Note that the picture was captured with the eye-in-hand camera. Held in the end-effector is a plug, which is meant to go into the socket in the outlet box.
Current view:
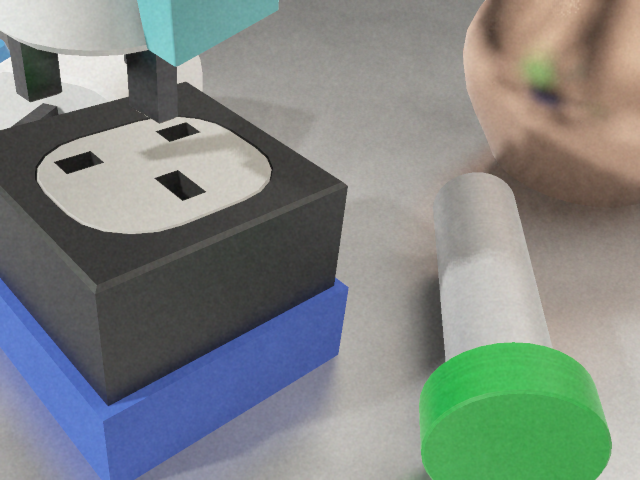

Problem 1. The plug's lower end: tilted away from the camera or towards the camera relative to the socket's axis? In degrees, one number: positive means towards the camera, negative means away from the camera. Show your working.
Lower end at [126, 97]
10 mm back along its center line: [123, 43]
If it were straight, that would be at [123, 43]
The difference has a component of 0.0 px towards the camera
At about 2.32 px/mm, that's 0.0 / 2.32 = 0.0 mm
Its top leans asin(0.0 / 10) = 0° that way
Final answer: 0

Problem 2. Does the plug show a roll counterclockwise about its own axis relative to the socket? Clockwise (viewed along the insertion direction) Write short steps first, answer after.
Across its lower end, its midline runs from [54, 121] to [189, 77]
Matched to the socket, that would run from [50, 118] to [193, 80]
So it's rolled about 5° counterclockwise
Final answer: yes

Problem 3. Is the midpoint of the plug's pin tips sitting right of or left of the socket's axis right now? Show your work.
Lower end at [126, 97], socket at [157, 167]
Gap along the axis ≈ 14.6 mm
Pushed straight in, it lands at [131, 169]
Its miss has a component of 26.1 px left
Scale that way ≈ 5.46 px/mm
Offset = 26.1 / 5.46 = 4.8 mm
Final answer: left

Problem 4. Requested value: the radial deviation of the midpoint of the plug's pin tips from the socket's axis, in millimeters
4.8 mm
